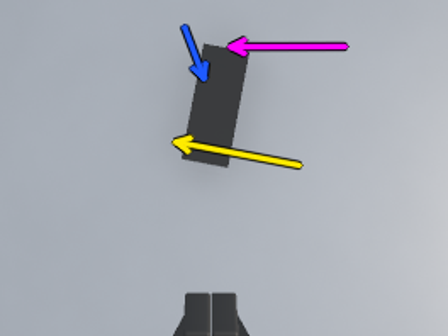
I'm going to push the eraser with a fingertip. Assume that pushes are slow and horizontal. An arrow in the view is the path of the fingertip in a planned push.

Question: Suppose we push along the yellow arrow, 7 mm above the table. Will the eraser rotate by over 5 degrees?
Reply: Yes
